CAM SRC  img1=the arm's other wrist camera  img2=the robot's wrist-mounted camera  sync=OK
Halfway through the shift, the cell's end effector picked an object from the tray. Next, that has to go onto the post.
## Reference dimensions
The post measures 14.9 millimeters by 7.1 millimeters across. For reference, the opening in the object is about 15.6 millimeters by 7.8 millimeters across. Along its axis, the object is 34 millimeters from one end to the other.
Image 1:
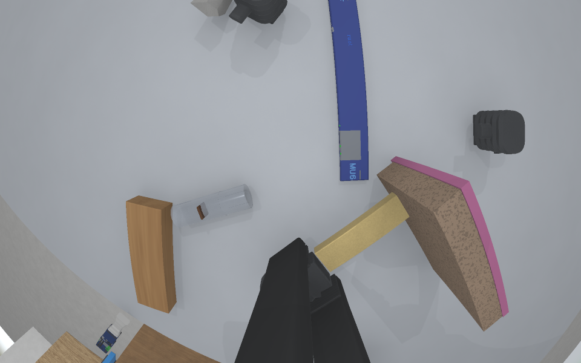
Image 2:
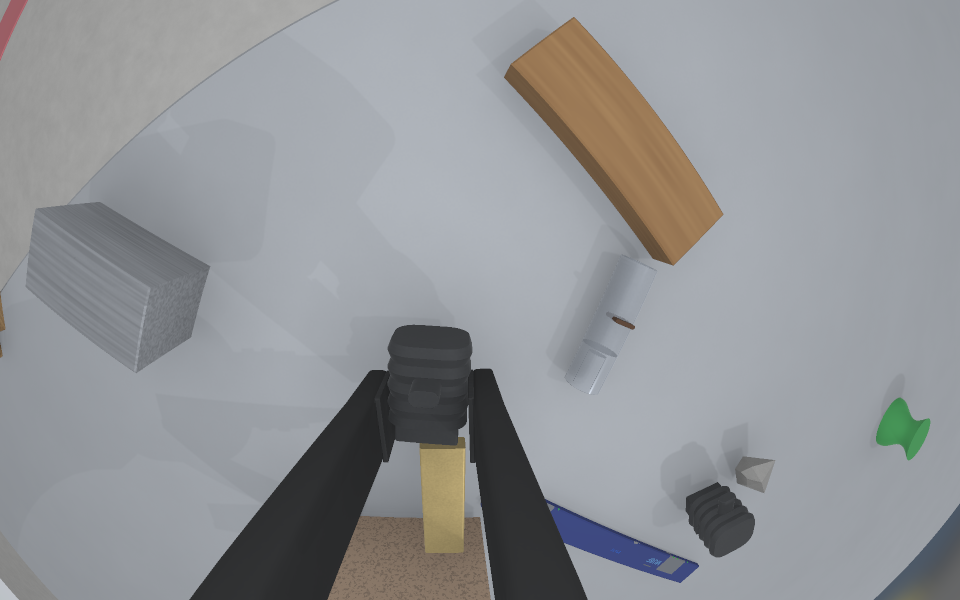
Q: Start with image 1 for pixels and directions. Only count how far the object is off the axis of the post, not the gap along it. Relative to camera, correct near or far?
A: Near
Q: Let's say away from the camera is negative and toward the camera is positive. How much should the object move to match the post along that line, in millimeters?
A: +2.6 mm
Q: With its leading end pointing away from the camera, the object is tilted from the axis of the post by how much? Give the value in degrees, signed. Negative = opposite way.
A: 1.2
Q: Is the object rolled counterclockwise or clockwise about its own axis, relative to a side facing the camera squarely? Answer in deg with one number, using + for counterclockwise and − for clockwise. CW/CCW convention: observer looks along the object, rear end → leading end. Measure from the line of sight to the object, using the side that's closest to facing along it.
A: -33.0
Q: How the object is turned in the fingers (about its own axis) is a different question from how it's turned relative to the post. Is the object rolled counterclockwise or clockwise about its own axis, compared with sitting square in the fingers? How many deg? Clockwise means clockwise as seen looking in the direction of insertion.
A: 0.0°
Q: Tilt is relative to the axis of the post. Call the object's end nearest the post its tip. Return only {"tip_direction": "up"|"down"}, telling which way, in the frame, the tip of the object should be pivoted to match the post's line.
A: {"tip_direction": "up"}
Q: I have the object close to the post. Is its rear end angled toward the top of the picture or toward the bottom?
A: Top
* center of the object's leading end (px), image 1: (322, 268)
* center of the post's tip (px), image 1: (322, 259)
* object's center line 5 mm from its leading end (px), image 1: (314, 272)
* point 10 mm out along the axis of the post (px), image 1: (307, 269)
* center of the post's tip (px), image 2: (442, 442)
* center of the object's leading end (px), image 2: (427, 434)
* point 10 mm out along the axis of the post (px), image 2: (442, 416)
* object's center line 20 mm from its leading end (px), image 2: (429, 379)
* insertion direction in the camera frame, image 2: [-0.02, 0.97, 0.24]
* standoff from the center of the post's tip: 3.2 mm
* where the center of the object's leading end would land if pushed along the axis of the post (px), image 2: (427, 442)
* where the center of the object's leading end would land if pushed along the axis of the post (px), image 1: (327, 265)
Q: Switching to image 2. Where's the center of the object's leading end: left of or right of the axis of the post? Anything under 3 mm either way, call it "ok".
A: left
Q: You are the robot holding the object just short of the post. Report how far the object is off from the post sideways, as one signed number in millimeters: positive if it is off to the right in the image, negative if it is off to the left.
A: -4.8 mm
